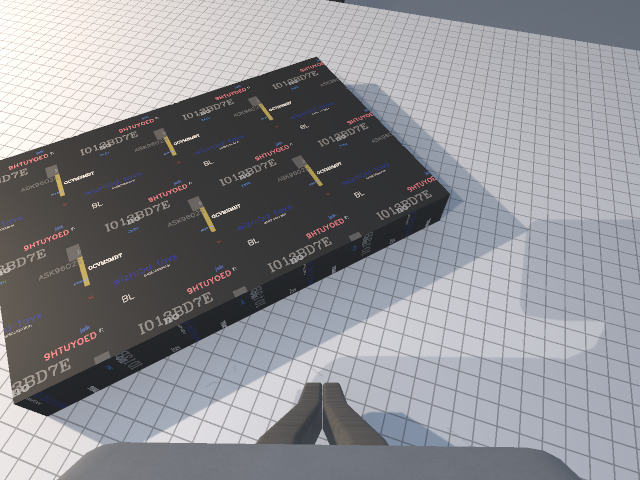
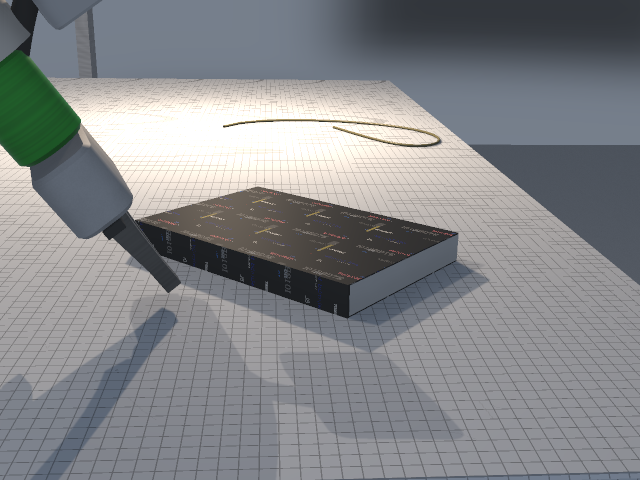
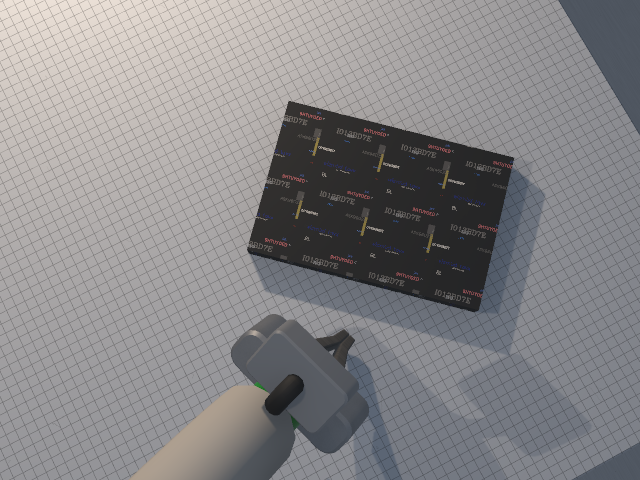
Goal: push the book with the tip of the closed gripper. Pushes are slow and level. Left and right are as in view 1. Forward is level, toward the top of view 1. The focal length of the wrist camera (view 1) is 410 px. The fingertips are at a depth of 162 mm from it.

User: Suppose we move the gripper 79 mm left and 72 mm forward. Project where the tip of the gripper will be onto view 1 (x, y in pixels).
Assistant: (161, 244)

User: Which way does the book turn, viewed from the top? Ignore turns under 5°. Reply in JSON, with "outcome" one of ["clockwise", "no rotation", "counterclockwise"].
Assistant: {"outcome": "clockwise"}

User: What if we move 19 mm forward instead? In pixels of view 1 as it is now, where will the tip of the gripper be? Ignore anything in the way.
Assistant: (322, 350)
